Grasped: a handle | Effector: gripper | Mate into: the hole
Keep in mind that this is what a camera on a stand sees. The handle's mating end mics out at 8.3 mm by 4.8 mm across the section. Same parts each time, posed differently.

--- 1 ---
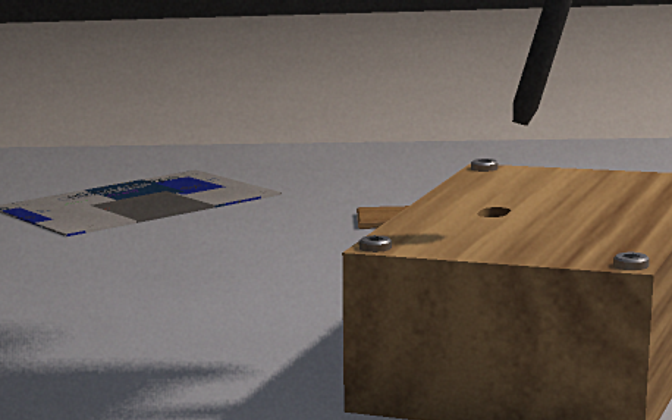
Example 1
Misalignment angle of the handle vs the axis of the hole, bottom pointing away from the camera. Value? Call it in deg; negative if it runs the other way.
-12
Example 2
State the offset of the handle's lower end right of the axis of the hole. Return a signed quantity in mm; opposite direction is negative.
+5.1

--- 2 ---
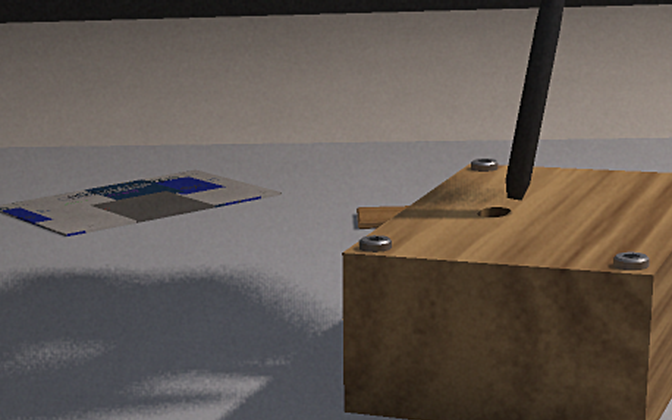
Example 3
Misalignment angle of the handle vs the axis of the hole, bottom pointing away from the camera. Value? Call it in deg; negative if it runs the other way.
-14
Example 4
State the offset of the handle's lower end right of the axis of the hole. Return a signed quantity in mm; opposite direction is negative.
+4.5

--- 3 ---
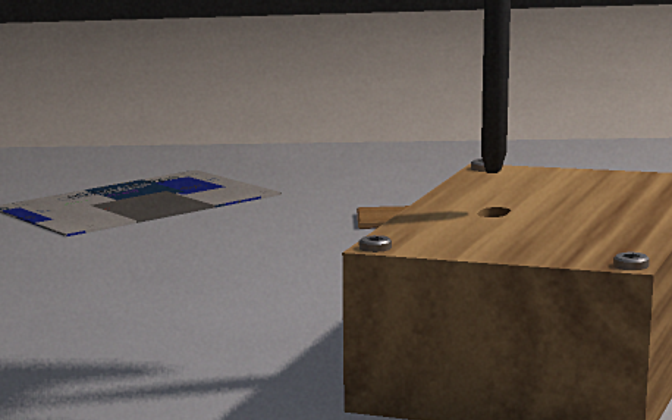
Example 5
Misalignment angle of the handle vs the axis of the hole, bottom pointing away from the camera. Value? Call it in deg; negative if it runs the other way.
0
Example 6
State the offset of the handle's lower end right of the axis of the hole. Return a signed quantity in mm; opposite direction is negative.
-0.3
